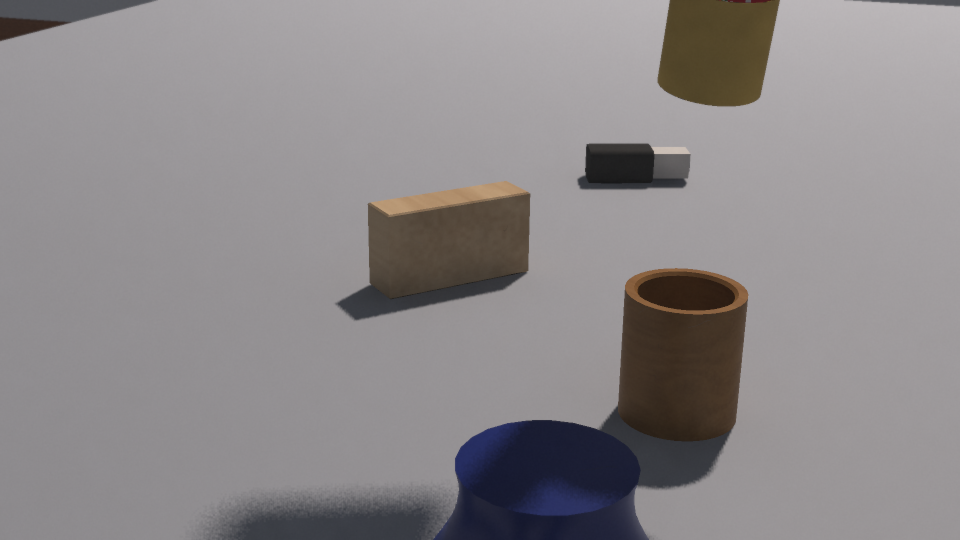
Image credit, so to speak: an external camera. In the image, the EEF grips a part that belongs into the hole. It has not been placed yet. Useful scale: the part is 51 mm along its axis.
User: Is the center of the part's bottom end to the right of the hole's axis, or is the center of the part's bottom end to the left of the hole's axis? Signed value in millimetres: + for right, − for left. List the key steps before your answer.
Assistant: Tip at (708, 87), hole at (686, 290)
Gap along the axis ≈ 57.9 mm
Pushed straight in, it lands at (691, 300)
Its miss has a component of 6.2 px right
Scale that way ≈ 3.73 px/mm
Offset = 6.2 / 3.73 = 1.7 mm
Answer: 1.7
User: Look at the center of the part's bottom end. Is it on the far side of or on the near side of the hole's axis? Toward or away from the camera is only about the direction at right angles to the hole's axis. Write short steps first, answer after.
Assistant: Tip at (708, 87), hole at (686, 290)
Gap along the axis ≈ 57.9 mm
Pushed straight in, it lands at (691, 300)
Its miss has a component of 9.5 px to the near side
Scale that way ≈ 1.37 px/mm
Offset = 9.5 / 1.37 = 6.9 mm
Answer: Near side
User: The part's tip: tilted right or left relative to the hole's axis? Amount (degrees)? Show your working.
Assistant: Tip at (708, 87)
20 mm back along its center line: (722, 10)
If it were straight, that would be at (715, 7)
The difference has a component of 7.6 px right
At about 4.15 px/mm, that's 7.6 / 4.15 = 1.8 mm
Its tail end leans asin(1.8 / 20) = 5° that way, so its tip points left
Answer: 5° left
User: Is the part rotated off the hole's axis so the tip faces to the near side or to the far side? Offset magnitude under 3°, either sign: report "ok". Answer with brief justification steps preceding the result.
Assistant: Tip at (708, 87)
20 mm back along its center line: (722, 10)
If it were straight, that would be at (715, 7)
The difference has a component of 1.6 px to the near side
At about 0.63 px/mm, that's 1.6 / 0.63 = 2.5 mm
Its tail end leans asin(2.5 / 20) = 7° that way, so its tip points to the far side
Answer: Far side
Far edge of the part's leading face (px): (710, 71)
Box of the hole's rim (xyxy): [637, 272, 735, 309]
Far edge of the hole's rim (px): (687, 273)
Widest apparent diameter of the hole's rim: 98 px
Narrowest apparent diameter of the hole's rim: 36 px
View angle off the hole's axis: 68°
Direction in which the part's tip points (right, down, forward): [-0.08, 0.87, 0.49]
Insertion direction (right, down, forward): [-0.01, 0.93, 0.36]
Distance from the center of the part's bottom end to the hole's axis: 7.1 mm
